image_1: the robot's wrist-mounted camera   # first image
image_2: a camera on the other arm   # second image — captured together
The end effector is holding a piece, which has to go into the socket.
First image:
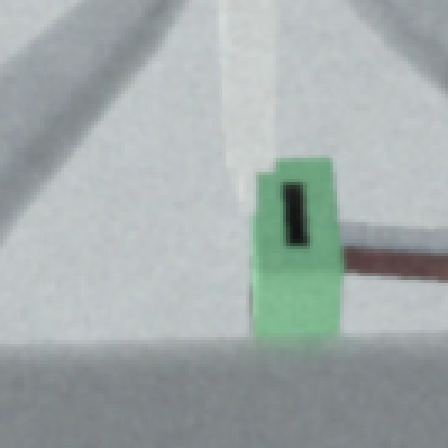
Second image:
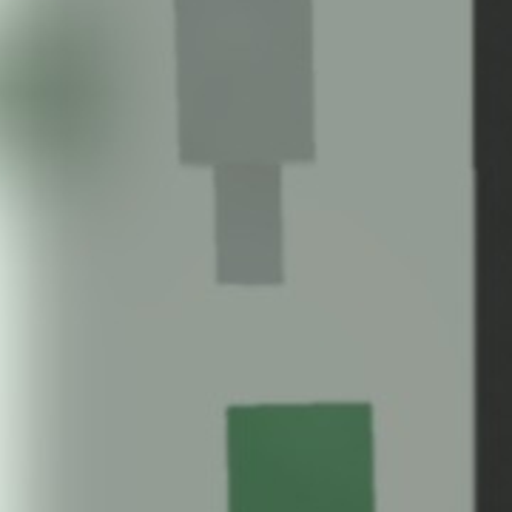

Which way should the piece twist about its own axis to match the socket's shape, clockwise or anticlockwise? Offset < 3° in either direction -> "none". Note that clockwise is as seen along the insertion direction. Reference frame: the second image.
none
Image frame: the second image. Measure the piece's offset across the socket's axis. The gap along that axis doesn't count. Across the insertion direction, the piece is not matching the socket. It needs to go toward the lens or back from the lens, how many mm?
Toward the lens, 4.9 mm.
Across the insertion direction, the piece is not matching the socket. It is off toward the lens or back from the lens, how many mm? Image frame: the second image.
Back from the lens, 4.9 mm.
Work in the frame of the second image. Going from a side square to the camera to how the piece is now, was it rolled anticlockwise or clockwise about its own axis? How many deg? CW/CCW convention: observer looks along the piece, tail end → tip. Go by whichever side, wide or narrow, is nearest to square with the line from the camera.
0°
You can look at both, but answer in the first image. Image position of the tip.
(246, 184)
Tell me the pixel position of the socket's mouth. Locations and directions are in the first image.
(295, 214)
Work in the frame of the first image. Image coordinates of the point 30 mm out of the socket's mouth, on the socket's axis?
(300, 24)
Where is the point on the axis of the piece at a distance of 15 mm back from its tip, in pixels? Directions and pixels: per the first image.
(246, 88)
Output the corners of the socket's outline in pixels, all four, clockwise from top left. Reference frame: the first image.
(280, 182), (304, 181), (310, 247), (285, 247)
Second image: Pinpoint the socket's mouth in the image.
(297, 403)
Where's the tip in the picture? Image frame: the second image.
(250, 285)
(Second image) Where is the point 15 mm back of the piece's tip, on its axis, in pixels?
(246, 131)
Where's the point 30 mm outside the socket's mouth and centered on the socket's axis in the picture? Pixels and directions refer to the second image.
(289, 84)
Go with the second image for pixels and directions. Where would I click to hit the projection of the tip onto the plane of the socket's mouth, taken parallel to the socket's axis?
(253, 404)
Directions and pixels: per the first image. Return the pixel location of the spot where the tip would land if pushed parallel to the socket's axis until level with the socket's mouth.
(246, 252)
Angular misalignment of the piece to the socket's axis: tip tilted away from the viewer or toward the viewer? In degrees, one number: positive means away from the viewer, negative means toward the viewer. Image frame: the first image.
0
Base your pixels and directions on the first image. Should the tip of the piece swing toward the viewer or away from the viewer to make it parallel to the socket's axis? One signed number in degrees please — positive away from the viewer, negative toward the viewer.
0
